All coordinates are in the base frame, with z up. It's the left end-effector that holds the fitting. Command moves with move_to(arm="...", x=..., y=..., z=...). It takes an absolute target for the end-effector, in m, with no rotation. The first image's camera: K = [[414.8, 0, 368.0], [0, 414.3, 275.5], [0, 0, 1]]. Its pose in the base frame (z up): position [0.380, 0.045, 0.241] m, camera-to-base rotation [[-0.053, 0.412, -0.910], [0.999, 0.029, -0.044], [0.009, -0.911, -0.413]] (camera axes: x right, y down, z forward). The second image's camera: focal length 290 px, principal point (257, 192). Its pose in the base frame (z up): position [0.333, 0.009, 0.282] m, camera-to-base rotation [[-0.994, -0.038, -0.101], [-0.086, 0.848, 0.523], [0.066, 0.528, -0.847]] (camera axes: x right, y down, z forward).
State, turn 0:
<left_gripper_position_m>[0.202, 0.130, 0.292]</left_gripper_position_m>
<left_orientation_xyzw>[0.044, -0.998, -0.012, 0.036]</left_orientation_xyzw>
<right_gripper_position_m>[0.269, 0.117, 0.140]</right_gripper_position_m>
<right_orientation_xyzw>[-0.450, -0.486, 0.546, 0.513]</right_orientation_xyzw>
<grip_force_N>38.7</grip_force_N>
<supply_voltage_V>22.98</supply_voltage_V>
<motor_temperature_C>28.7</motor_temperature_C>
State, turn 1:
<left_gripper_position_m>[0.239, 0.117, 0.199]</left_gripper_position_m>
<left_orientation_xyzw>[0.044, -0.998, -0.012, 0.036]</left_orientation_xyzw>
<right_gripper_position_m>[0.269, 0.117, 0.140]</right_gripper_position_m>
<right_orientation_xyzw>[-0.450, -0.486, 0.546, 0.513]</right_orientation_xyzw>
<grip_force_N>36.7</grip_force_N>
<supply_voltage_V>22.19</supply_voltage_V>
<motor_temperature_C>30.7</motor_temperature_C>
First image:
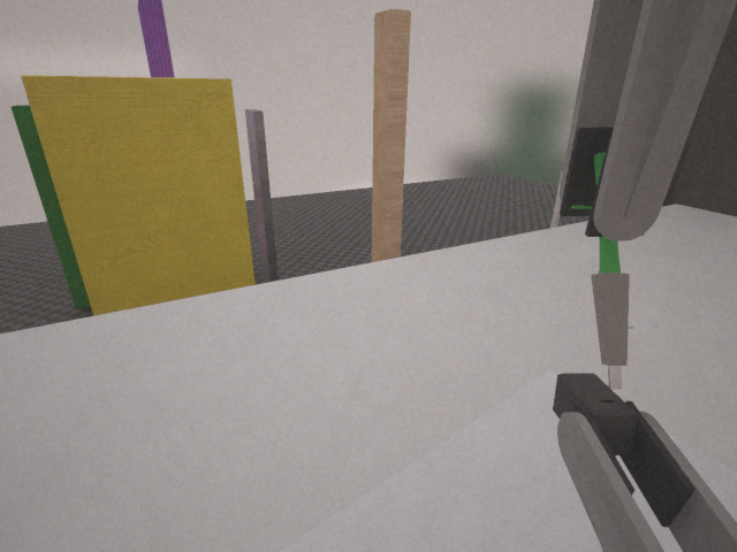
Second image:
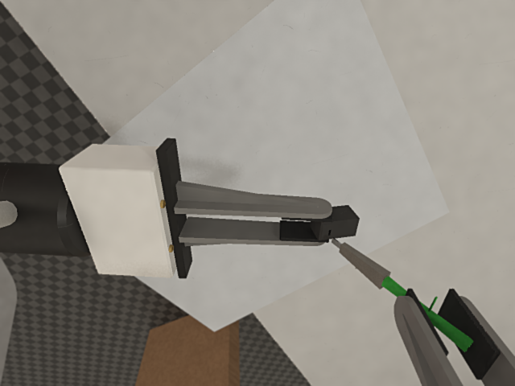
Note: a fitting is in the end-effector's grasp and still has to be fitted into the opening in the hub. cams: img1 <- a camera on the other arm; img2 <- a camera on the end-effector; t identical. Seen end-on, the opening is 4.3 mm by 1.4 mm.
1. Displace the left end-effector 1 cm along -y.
move_to(arm="left", x=0.239, y=0.107, z=0.199)
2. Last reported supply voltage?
22.19 V
